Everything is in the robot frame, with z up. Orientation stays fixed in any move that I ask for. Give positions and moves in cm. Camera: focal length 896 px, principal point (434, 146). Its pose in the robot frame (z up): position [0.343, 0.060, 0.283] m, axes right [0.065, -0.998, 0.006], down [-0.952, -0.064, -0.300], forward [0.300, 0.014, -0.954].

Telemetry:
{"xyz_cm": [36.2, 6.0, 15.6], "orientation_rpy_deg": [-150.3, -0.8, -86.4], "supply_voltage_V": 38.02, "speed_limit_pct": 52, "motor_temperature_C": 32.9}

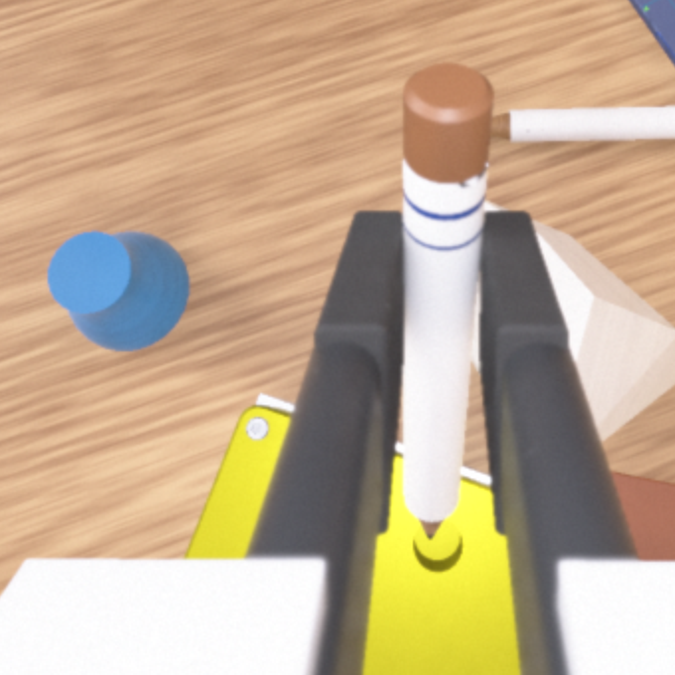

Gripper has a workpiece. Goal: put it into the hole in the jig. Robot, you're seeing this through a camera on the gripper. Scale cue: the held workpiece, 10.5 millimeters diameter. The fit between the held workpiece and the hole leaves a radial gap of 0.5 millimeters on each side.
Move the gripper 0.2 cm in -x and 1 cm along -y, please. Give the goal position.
[36.0, 5.0, 15.6]
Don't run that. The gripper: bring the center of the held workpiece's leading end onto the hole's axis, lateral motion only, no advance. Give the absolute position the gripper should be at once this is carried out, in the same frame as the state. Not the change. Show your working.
Now at [36.2, 6.0, 15.6]
Move by [-0.4, -0.2, 0.0]
x: 36.2 - 0.4 = 35.8
y: 6.0 - 0.2 = 5.8
z: 15.6 + 0.0 = 15.6
Answer: [35.8, 5.8, 15.6]
